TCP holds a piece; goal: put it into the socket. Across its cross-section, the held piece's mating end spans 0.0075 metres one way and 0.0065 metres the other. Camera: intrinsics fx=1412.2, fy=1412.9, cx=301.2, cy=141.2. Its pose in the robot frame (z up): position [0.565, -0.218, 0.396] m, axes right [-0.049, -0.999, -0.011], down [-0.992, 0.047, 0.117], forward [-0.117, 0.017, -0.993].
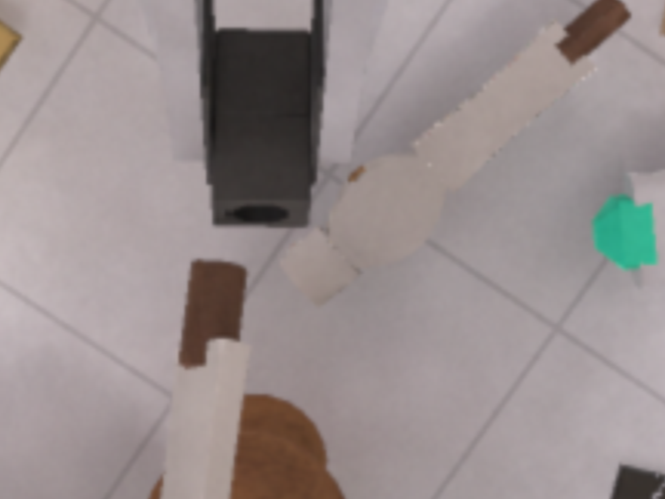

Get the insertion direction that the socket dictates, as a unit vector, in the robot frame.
[0.87, -0.04, -0.48]

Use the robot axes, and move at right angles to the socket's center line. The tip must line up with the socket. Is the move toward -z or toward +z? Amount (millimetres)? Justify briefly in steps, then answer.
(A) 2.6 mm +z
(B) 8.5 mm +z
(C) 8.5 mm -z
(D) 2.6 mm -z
Move to the right ≈ 4.8 mm, along [-0.07, -1.00, -0.05]
Move further from the camera ≈ -3.3 mm, along [-0.48, 0.08, -0.87]
z: 4.8 × -0.05 + -3.3 × -0.87 = 2.6 mm
Answer: A

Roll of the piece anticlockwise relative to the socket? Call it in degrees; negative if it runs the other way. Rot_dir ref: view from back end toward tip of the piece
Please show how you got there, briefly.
Across its tip, its midline runs from [198, 260] to [246, 274]
Matched to the socket, that would run from [193, 264] to [251, 270]
So it's rolled about 34° clockwise
Answer: -34

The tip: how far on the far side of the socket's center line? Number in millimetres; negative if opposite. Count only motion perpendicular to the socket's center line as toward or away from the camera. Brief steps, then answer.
Tip at [222, 267], socket at [260, 213]
Gap along the axis ≈ 6.2 mm
Pushed straight in, it lands at [223, 221]
Its miss has a component of 8.5 px further from the camera
Scale that way ≈ 2.54 px/mm
Offset = 8.5 / 2.54 = 3.3 mm
Answer: 3.3

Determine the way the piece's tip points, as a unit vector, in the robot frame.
[0.87, -0.13, -0.47]

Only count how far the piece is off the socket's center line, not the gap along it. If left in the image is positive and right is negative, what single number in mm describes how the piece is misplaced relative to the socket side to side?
+4.8 mm

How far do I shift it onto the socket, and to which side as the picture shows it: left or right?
4.8 mm to the right

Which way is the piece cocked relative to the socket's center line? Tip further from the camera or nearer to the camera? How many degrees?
1° nearer

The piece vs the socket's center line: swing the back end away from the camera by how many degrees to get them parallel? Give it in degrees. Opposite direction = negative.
-1

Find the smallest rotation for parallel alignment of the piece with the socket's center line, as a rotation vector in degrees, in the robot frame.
[3, 1, 5]

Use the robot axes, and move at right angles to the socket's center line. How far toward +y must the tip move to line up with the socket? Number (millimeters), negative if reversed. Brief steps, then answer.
Move to the right ≈ 4.8 mm, along [-0.07, -1.00, -0.05]
Move further from the camera ≈ -3.3 mm, along [-0.48, 0.08, -0.87]
y: 4.8 × -1.0 + -3.3 × 0.08 = -5.1 mm
Answer: -5.1

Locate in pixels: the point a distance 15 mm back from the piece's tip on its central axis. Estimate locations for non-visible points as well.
[208, 383]

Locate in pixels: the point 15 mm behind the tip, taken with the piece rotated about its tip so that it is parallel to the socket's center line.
[220, 383]

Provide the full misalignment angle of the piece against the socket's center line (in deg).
6
